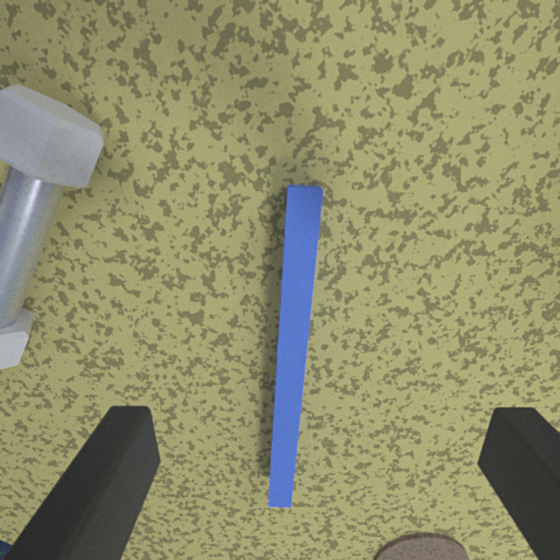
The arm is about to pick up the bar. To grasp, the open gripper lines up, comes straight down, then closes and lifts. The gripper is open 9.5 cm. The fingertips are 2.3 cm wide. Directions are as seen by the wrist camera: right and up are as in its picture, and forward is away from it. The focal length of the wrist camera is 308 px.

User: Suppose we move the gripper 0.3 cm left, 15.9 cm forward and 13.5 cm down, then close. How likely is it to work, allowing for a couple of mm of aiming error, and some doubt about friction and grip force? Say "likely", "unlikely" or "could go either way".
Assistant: likely
